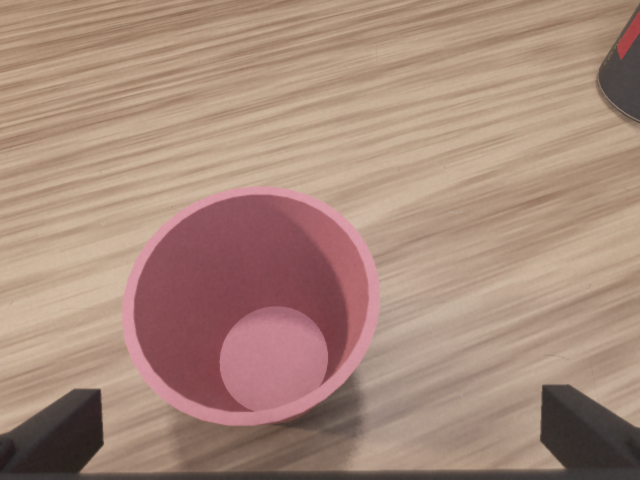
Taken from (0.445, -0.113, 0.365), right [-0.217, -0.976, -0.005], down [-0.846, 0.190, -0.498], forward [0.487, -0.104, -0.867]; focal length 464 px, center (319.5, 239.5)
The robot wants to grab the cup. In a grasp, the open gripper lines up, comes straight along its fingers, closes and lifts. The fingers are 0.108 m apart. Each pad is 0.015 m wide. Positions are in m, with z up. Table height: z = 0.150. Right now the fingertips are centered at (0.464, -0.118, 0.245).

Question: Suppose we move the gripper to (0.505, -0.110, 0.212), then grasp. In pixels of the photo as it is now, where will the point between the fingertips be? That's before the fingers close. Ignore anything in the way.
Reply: (274, 314)

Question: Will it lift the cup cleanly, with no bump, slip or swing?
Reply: Yes.
